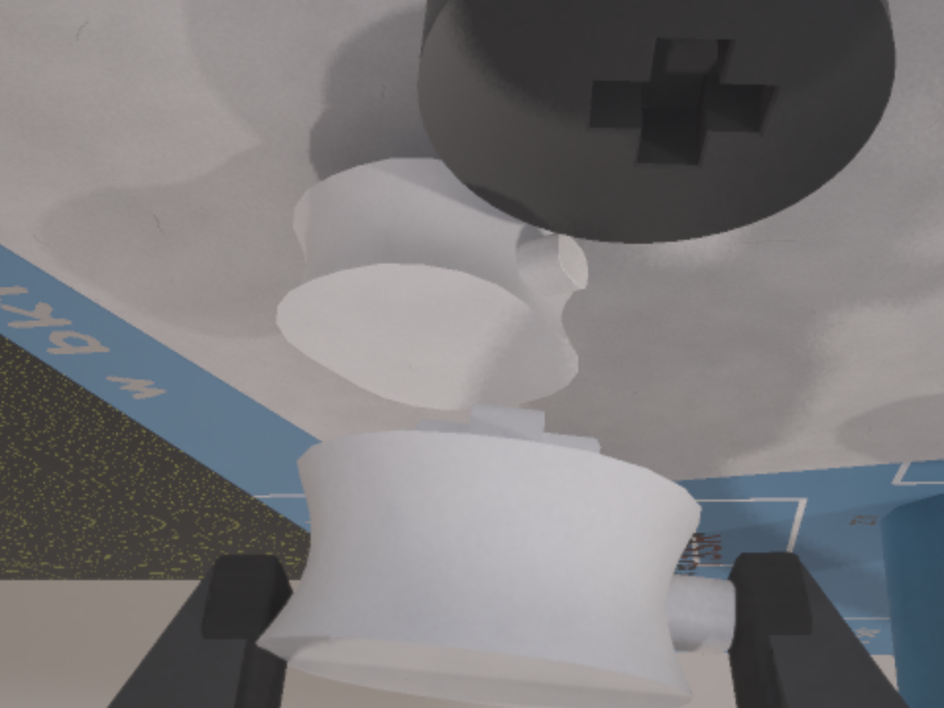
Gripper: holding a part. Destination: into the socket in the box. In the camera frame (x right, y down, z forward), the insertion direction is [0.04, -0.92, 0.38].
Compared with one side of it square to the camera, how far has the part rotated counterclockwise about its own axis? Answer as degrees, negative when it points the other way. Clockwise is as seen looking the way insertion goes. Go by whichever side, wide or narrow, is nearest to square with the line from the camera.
3
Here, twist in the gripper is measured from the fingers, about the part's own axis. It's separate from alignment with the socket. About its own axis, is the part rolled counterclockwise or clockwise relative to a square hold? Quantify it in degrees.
0°
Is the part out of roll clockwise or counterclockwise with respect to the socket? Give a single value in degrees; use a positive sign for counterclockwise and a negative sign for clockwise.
-2
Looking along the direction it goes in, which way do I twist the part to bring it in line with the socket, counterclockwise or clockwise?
Twist it 2° counterclockwise.
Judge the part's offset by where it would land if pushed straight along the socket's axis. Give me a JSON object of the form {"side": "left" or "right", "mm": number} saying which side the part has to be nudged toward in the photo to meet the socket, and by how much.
{"side": "right", "mm": 22.0}
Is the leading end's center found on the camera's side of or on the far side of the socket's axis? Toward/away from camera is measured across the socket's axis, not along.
far side
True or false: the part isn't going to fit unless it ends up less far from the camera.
True
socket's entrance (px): (679,109)
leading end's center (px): (509,440)
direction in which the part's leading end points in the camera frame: [0.11, -0.92, 0.38]
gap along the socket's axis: 43.1 mm
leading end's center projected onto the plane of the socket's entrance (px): (524,175)
